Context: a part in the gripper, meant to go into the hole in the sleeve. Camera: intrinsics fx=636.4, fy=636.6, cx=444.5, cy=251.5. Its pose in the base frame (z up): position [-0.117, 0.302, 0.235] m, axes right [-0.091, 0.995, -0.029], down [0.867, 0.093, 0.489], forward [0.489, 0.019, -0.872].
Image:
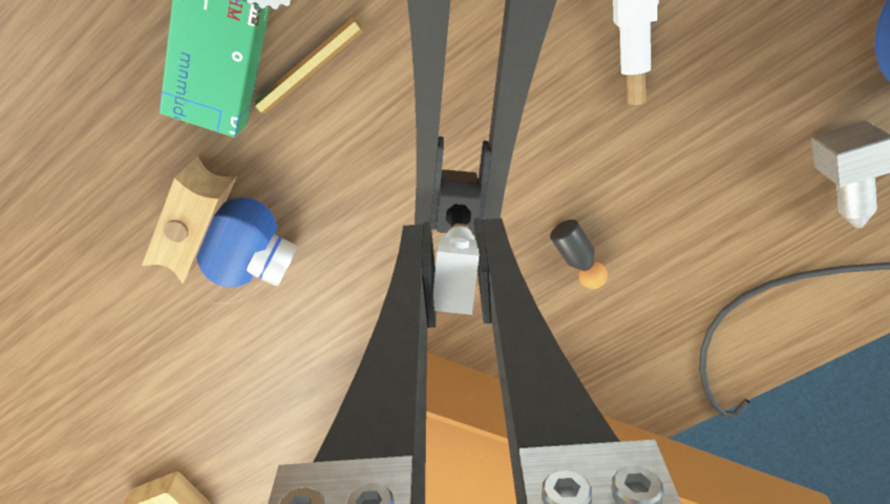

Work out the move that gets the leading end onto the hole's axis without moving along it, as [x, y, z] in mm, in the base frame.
[-2.2, -0.5, -0.2]
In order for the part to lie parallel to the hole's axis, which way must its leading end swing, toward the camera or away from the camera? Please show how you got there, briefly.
If it were straight, the part would be seen about 23° from end-on
It's seen about 14° from end-on
Its tail end leans 23 - 14 = 9° toward the camera, so its leading end points away from the camera
Answer: Toward
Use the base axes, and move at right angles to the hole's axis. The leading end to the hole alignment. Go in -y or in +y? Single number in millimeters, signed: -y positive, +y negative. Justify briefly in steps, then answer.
Move right ≈ -0.1 mm, along [-0.14, 0.99, -0.03]
Move away from the camera ≈ -2.3 mm, along [0.99, 0.15, 0.08]
y: -0.1 × 0.99 + -2.3 × 0.15 = -0.4 mm
Answer: 0.4
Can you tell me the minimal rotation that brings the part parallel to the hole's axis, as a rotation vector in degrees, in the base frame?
[-3, 9, 0]
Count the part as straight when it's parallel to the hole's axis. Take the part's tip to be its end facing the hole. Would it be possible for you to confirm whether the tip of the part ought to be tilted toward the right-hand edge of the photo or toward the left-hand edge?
It ought to be tilted toward the left-hand edge.
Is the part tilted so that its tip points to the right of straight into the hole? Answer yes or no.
yes
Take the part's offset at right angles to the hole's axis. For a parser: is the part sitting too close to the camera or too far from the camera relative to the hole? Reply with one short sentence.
It is too far from the camera.
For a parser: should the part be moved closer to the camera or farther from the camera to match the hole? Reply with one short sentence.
It should be moved closer to the camera.
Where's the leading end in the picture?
(460, 234)
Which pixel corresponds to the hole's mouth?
(458, 216)
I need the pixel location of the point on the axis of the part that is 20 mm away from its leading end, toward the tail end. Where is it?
(457, 255)
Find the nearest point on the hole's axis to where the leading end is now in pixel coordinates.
(459, 226)
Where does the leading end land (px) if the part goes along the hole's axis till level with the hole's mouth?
(459, 223)
